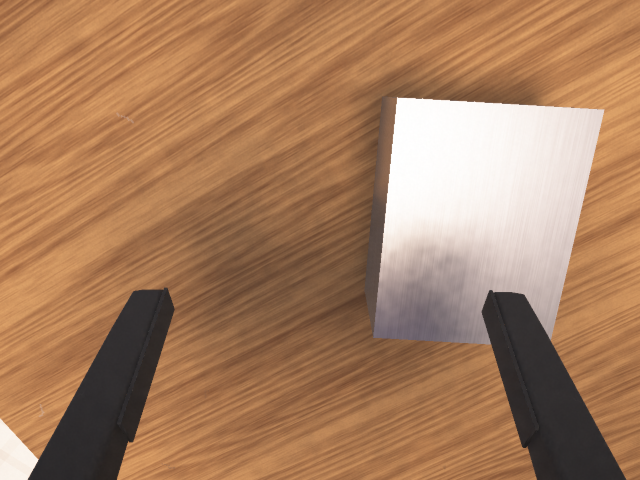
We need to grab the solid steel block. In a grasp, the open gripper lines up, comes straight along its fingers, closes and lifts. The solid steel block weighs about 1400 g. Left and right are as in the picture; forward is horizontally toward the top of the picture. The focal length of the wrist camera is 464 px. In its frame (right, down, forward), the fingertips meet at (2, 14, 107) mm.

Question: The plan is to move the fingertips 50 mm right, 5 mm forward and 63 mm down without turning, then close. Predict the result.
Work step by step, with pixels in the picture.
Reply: Open fingertips: (366, 212) and (570, 213)
Their height above the table: 16 mm
Way in: clear.
The fingers overlap it by 27 mm from their tips.
Width at the pads: 58 mm
Once gripped, the pads press on it head-on.
Weight: about 1400 g
Center of mass: (461, 216)
The pads can hold that.
Answer: It's held firmly, and lifts cleanly.
